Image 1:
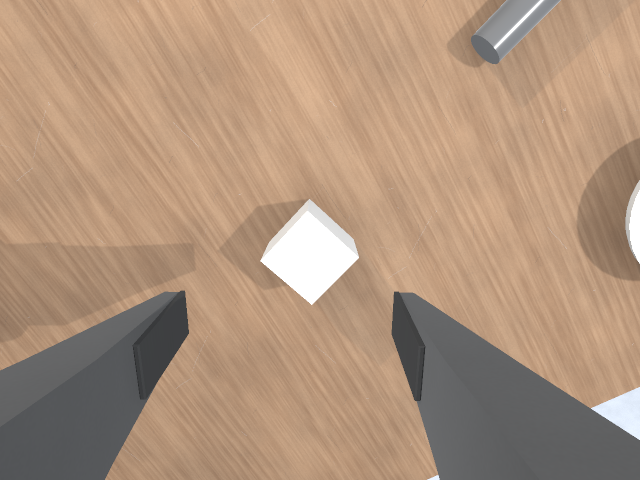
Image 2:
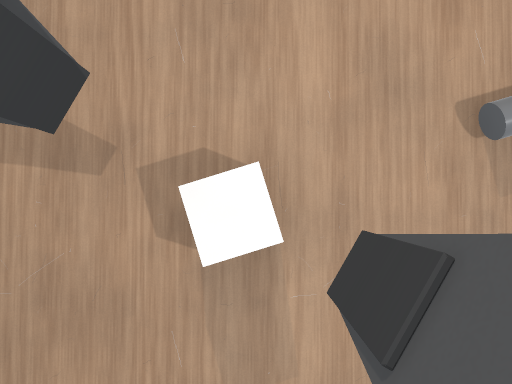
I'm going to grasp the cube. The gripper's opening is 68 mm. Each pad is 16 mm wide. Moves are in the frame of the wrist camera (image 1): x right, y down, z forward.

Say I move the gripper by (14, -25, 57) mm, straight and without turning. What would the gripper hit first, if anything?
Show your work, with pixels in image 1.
Path of the gripper's tip: (289, 312) to (328, 239)
Height above the table: 122 mm to 60 mm
Nothing is in the way.
Answer: Nothing

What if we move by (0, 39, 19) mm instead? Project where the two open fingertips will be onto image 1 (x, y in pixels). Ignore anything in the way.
(204, 406) and (383, 406)

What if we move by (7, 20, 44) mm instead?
(235, 339) and (388, 340)

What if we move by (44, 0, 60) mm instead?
(320, 289) and (461, 289)

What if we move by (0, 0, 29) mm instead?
(211, 299) and (379, 299)
